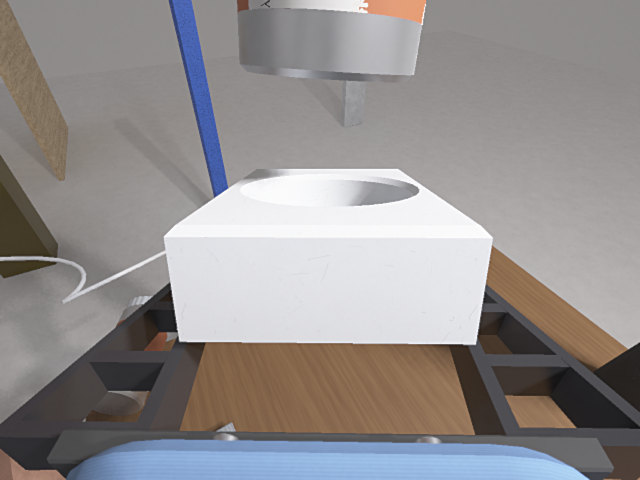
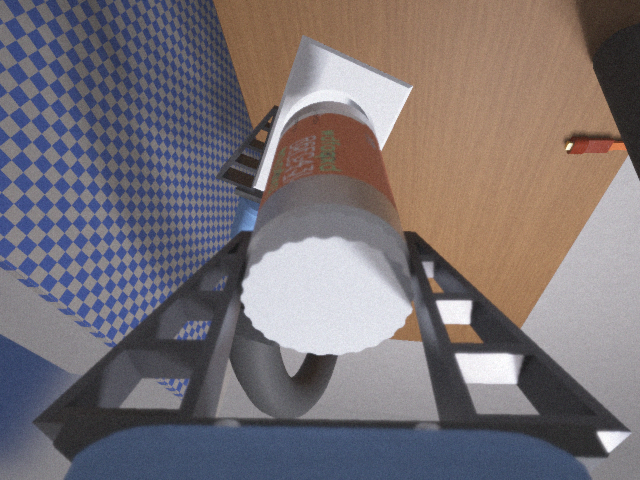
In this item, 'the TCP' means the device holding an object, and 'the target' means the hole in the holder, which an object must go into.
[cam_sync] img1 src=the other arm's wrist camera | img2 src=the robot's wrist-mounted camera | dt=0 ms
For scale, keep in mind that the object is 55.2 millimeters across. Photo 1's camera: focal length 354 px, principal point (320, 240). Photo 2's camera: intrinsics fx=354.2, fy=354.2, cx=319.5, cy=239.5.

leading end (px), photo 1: (326, 75)
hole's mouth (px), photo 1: (329, 186)
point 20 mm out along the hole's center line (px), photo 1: (329, 126)
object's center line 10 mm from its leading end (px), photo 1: (328, 40)
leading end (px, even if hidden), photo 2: (328, 150)
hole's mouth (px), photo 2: (328, 140)
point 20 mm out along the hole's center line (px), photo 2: (328, 148)
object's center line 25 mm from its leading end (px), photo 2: (327, 171)
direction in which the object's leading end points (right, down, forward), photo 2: [0.02, -0.62, 0.79]
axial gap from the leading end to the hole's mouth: 35.8 mm
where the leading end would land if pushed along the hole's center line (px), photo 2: (328, 136)
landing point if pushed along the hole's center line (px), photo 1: (326, 185)
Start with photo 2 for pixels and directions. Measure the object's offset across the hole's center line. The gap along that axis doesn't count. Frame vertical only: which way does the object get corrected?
Toward the bottom
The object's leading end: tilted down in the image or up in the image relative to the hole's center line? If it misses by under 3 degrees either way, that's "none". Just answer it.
up
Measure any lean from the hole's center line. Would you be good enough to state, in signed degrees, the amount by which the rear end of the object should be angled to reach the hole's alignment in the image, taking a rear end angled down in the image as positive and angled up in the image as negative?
-9°
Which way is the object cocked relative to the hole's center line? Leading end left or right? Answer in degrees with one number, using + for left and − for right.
0
